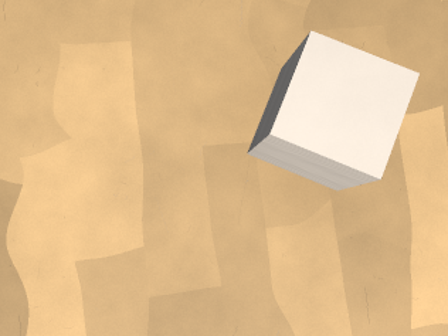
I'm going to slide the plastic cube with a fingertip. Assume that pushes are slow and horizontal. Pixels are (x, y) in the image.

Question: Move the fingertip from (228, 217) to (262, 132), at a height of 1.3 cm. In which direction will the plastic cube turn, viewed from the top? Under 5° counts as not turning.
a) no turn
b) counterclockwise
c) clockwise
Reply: c
